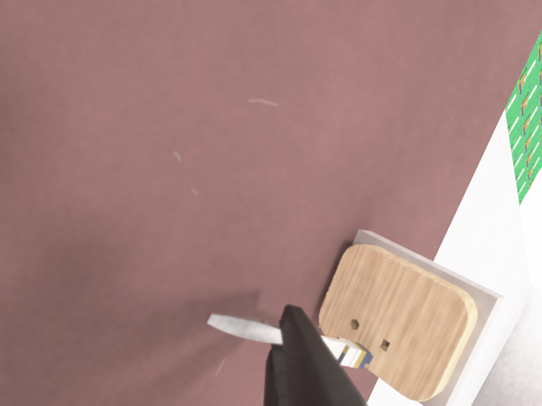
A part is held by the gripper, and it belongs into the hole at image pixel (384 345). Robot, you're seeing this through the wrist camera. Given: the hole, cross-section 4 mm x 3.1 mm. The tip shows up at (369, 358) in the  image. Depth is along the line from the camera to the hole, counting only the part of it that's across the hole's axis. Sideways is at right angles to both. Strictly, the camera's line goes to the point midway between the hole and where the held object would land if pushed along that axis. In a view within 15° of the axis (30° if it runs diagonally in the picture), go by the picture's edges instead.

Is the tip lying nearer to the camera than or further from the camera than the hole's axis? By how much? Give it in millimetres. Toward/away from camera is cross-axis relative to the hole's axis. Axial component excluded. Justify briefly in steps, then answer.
Tip at (369, 358), hole at (384, 345)
Gap along the axis ≈ 0.8 mm
Pushed straight in, it lands at (370, 357)
Its miss has a component of 18.1 px further from the camera
Scale that way ≈ 2.3 px/mm
Offset = 18.1 / 2.3 = 7.9 mm
Answer: further, 7.9 mm
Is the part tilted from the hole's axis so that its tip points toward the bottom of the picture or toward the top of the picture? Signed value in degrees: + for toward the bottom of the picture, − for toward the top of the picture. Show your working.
Tip at (369, 358)
50 mm back along its center line: (279, 335)
If it were straight, that would be at (288, 386)
The difference has a component of 51.6 px toward the top of the picture
At about 3.53 px/mm, that's 51.6 / 3.53 = 14.6 mm
Its back end leans asin(14.6 / 50) = 17° that way, so its tip points toward the bottom of the picture
Answer: +17
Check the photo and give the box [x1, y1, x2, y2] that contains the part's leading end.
[364, 352, 373, 364]
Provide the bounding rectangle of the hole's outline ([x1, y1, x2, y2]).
[379, 338, 390, 352]
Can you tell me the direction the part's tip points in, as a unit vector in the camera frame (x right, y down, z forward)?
[0.71, 0.38, 0.59]
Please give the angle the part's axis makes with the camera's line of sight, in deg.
34°
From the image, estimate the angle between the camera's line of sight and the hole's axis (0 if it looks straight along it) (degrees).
27°
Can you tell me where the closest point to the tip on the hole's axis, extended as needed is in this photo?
(383, 345)
